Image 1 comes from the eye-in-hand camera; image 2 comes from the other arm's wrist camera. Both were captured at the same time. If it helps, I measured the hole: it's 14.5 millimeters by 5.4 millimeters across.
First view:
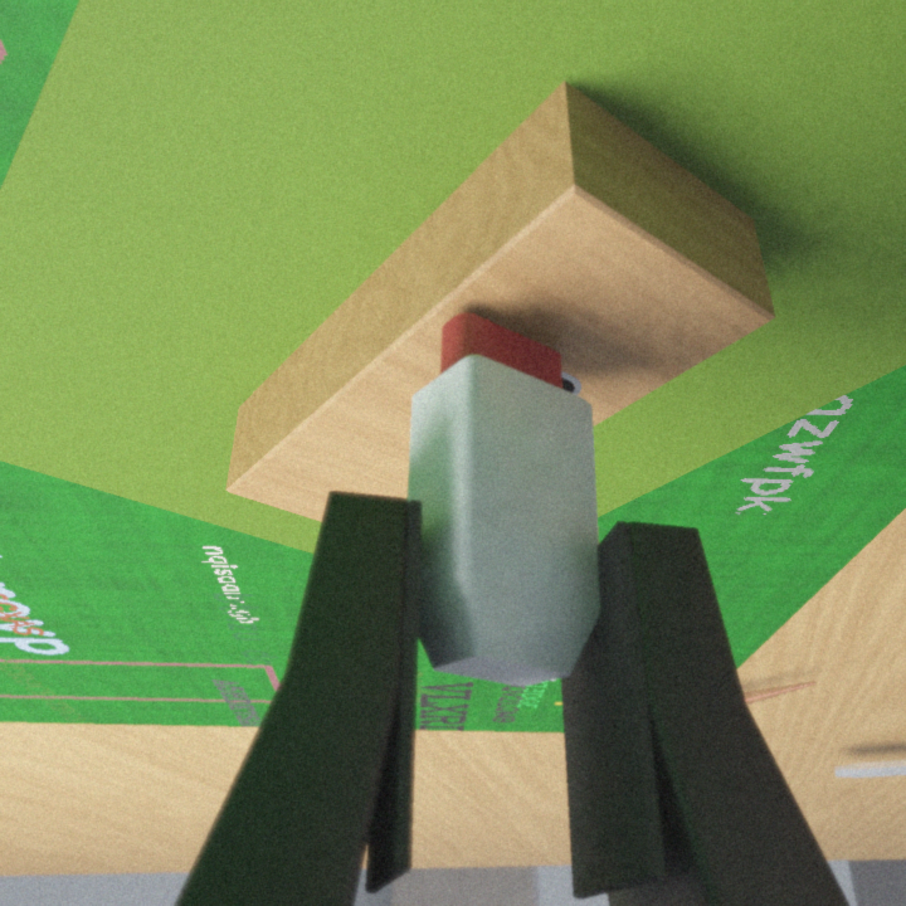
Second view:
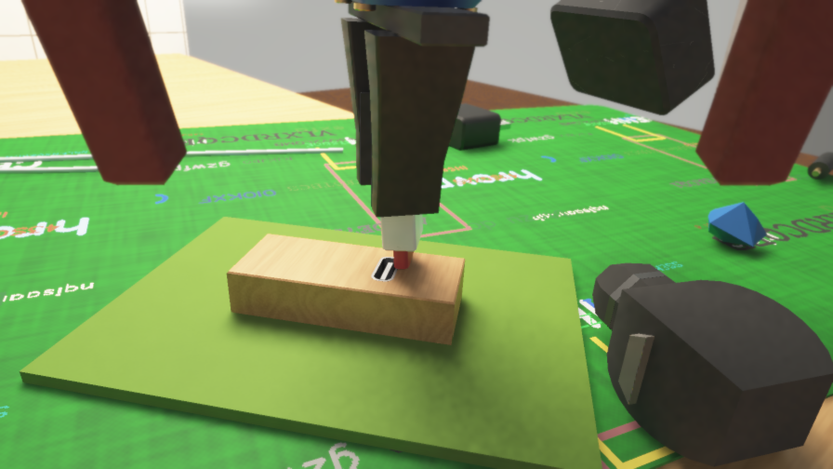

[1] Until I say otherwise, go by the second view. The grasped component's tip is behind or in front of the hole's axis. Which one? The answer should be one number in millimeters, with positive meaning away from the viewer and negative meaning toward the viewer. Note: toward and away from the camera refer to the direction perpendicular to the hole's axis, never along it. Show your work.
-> The second view: leading end at [404, 258], hole at [386, 268]
The first view: leading end at [502, 341], hole at [518, 374]
Let g be the gap along the axis, d the offset away from the second view's camera, and s the offset to the right in the second view
s ≈ 5.5 mm
In the second view it looks 3.2 mm out along the axis: 0.88 g + 0.48 d - 0.01 s = 3.2
In the first view it looks -1.5 mm across the axis (right is positive): -0.86 d + 0.51 s = -1.5
Solving: g = 1.0 mm, d = 5.0 mm
So: 5.0
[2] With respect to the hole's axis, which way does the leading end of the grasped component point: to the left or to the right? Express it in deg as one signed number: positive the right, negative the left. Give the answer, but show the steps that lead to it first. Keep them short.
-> Leading end at [404, 258]
10 mm back along its center line: [402, 230]
If it were straight, that would be at [405, 230]
The difference has a component of 2.7 px to the left
At about 3.2 px/mm, that's 2.7 / 3.2 = 0.8 mm
Its rear end leans asin(0.8 / 10) = 5° that way, so its leading end points to the right
So: 5
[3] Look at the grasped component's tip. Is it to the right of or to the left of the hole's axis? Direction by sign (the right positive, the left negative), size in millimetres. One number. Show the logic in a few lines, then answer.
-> Leading end at [404, 258], hole at [386, 268]
Gap along the axis ≈ 1.0 mm
Pushed straight in, it lands at [404, 261]
Its miss has a component of 17.4 px to the right
Scale that way ≈ 3.16 px/mm
Offset = 17.4 / 3.16 = 5.5 mm
So: 5.5
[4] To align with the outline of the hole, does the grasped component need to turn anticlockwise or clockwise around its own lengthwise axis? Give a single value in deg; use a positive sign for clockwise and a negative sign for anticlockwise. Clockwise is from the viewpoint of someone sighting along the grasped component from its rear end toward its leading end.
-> 2
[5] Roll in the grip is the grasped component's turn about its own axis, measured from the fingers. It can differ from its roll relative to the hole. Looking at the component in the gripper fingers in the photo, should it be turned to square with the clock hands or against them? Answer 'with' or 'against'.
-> against
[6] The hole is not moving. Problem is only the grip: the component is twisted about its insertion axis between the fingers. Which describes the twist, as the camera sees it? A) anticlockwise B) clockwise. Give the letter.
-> B
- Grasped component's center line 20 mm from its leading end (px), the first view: [502, 520]
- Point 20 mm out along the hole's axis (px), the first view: [524, 536]
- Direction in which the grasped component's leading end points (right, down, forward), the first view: [0.03, -0.90, 0.44]
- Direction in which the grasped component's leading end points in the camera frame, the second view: [0.04, 0.90, 0.44]
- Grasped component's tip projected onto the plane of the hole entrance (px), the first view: [502, 334]
